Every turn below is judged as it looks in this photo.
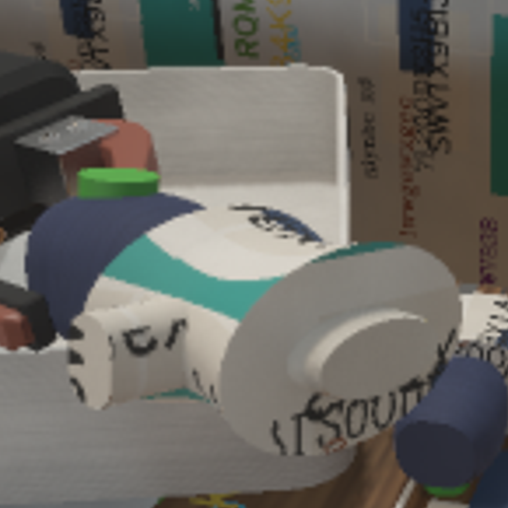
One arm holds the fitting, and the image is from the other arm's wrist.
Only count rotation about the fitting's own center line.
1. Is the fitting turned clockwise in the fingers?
yes
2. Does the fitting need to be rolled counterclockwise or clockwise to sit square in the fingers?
counterclockwise
